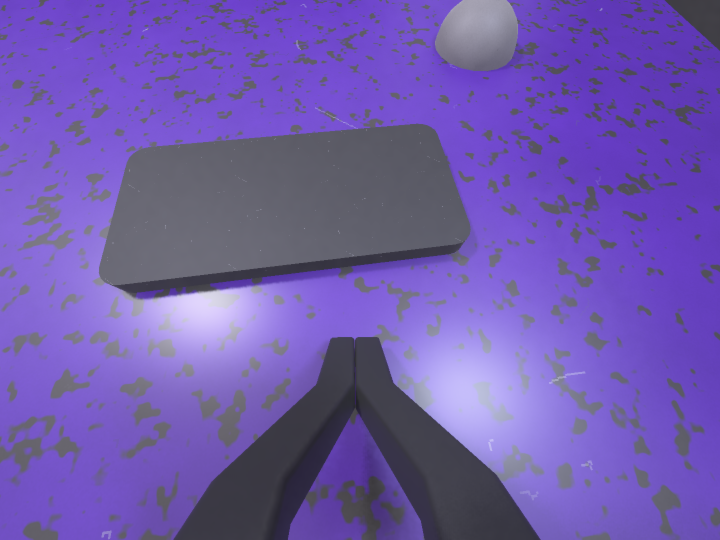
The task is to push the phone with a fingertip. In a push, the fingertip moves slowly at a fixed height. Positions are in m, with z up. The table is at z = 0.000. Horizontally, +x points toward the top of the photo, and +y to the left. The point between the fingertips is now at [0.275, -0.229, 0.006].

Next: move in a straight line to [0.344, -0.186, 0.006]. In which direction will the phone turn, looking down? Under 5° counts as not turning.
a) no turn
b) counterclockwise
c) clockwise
c
